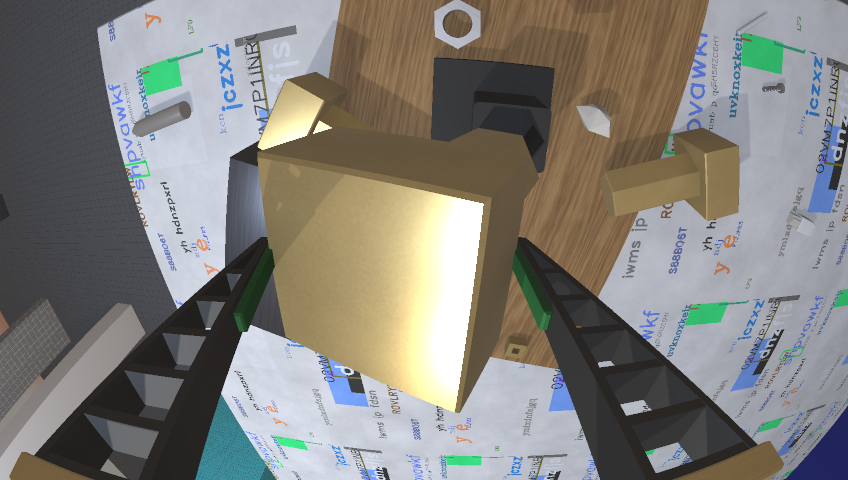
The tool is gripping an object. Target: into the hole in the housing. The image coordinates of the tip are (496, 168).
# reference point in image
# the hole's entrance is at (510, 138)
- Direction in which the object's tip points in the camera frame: [0.45, -0.40, 0.80]
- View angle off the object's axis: 22°
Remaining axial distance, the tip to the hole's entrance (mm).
Can't tell exactly when looking along the axis: roughly 48 to 74 mm. A side view would help.
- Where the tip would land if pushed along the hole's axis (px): (490, 134)
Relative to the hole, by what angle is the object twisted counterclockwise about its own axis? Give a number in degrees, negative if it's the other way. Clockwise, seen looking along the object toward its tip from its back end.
0
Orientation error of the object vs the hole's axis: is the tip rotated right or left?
Right
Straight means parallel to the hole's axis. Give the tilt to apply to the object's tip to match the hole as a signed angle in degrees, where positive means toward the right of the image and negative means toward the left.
-20°
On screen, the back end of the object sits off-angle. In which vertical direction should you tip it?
Down
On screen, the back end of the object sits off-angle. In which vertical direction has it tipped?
Up
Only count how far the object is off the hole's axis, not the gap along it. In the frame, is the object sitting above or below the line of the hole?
Above
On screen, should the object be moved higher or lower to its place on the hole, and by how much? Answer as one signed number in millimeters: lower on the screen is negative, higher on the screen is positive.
-1.4 mm
